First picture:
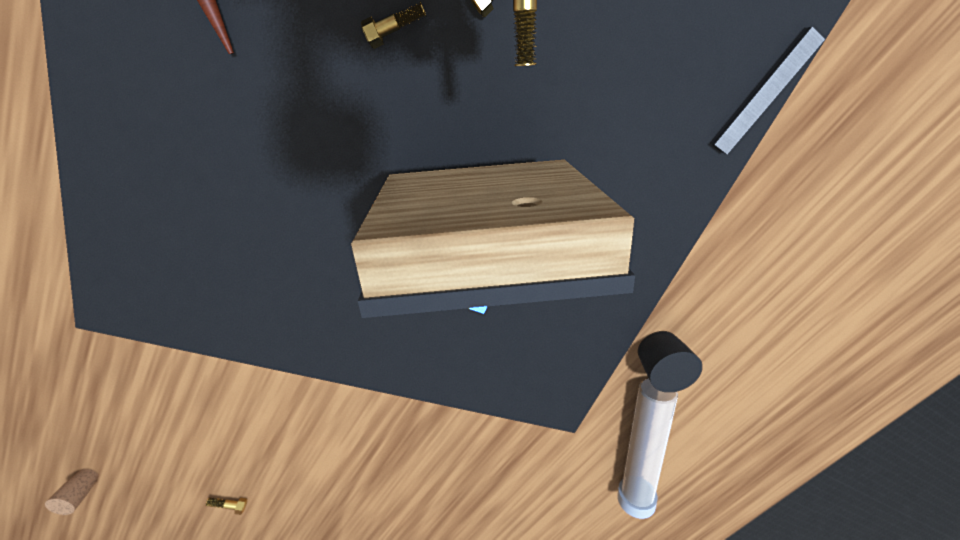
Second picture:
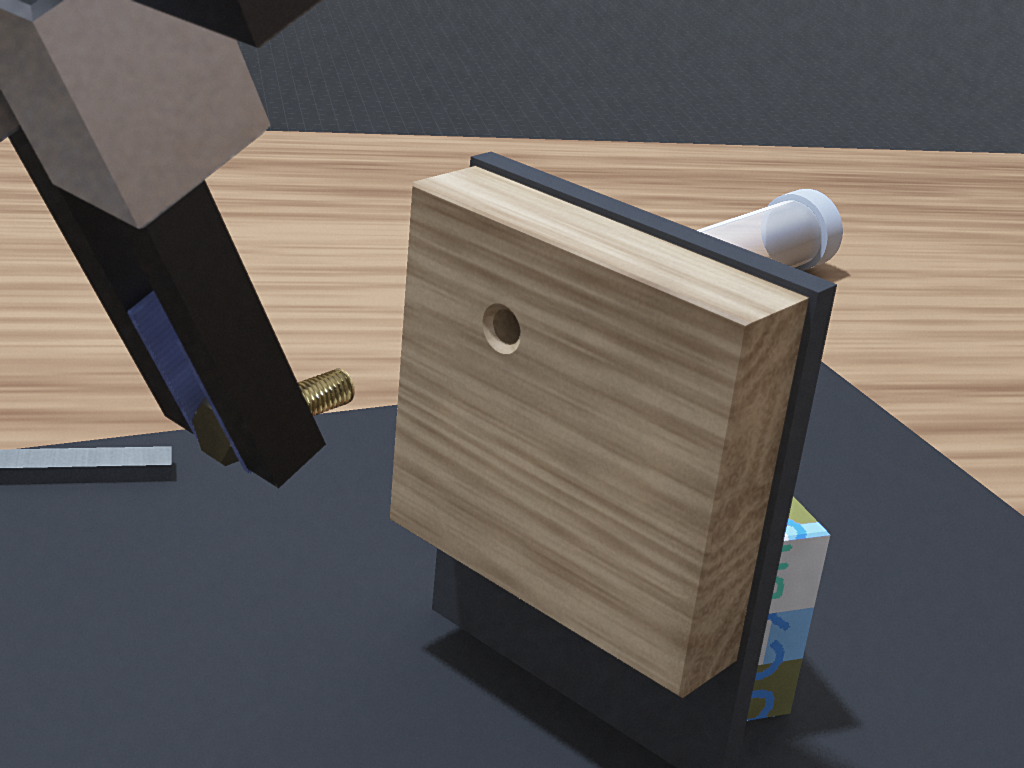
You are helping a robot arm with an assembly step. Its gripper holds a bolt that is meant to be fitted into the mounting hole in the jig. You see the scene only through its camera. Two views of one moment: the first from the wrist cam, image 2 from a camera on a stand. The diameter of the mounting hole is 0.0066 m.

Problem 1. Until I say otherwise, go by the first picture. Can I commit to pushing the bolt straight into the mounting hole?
Yes. It's lined up and straight, so push it straight in.
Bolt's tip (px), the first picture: [525, 65]
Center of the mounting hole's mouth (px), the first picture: [527, 202]
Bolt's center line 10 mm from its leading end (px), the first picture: [525, 20]
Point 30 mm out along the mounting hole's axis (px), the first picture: [525, 95]
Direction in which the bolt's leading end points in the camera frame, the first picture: [0.06, 0.88, 0.46]
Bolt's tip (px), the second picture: [343, 385]
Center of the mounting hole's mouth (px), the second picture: [501, 328]
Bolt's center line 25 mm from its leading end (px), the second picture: [216, 431]
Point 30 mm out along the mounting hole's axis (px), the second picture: [376, 374]
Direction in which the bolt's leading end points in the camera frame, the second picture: [0.68, -0.27, 0.68]
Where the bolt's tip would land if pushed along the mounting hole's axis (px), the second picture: [501, 328]
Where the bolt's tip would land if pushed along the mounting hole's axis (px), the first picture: [527, 202]
